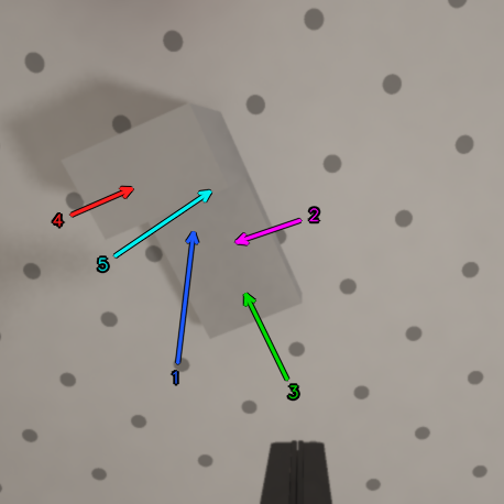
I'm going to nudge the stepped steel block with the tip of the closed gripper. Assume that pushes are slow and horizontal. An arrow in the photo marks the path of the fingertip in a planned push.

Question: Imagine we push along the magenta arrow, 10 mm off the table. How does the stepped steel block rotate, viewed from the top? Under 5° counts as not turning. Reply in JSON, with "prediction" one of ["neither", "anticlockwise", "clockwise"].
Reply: {"prediction": "clockwise"}
